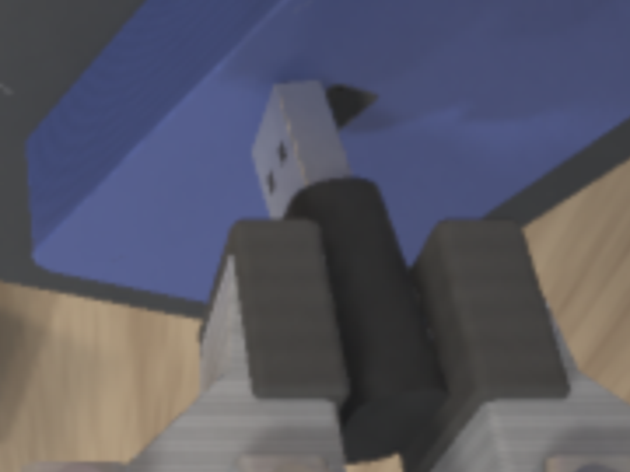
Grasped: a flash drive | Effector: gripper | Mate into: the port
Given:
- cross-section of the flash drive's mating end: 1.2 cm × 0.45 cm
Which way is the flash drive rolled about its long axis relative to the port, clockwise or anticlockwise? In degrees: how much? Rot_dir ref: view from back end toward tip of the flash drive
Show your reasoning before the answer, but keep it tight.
Across its tip, its midline runs from (261, 118) to (306, 113)
Matched to the port, that would run from (265, 112) to (302, 119)
So it's rolled about 25° anticlockwise
Final answer: 25° anticlockwise

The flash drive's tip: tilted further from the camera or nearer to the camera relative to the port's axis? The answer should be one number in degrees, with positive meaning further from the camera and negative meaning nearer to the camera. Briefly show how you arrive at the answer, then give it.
If it were straight, the flash drive would be seen about 56° from end-on
It's seen about 59° from end-on
Its back end leans 59 - 56 = 3° further from the camera, so its tip points nearer to the camera
Final answer: -3

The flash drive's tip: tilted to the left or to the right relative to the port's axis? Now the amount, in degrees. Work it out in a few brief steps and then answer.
Tip at (284, 116)
30 mm back along its center line: (378, 411)
If it were straight, that would be at (347, 410)
The difference has a component of 29.7 px to the right
At about 12.4 px/mm, that's 29.7 / 12.4 = 2.4 mm
Its back end leans asin(2.4 / 30) = 5° that way, so its tip points to the left
Final answer: 5° left

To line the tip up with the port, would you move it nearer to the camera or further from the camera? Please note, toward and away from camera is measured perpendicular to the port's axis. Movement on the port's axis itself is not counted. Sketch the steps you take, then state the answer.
Tip at (284, 116), port at (316, 125)
Gap along the axis ≈ 0.5 mm
Pushed straight in, it lands at (283, 112)
Its miss has a component of 19.4 px nearer to the camera
Scale that way ≈ 5.67 px/mm
Offset = 19.4 / 5.67 = 3.4 mm
Final answer: further

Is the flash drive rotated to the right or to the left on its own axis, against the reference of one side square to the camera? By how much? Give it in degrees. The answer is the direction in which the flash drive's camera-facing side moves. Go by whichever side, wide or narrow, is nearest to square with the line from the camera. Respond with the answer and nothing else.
21° right

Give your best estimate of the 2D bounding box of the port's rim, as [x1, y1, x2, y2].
[258, 84, 377, 162]

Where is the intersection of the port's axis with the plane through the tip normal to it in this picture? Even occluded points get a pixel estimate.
(317, 129)
